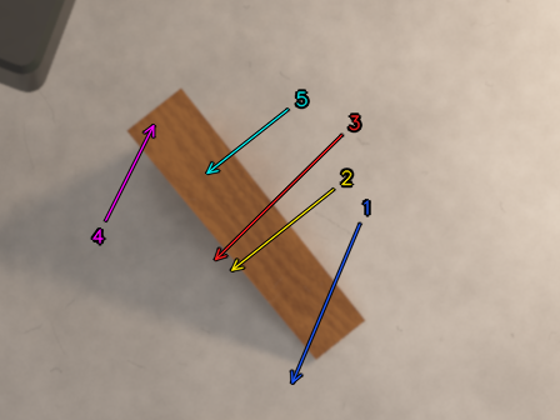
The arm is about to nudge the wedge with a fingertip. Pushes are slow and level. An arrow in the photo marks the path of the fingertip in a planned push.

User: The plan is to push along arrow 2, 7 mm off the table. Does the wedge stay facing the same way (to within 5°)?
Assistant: No.
